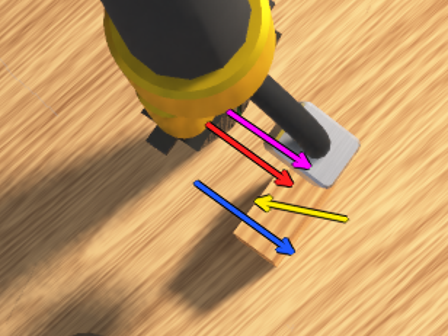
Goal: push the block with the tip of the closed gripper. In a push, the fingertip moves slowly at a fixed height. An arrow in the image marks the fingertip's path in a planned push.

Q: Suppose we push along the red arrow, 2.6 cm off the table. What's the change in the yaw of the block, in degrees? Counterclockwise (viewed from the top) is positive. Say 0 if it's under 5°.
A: -16
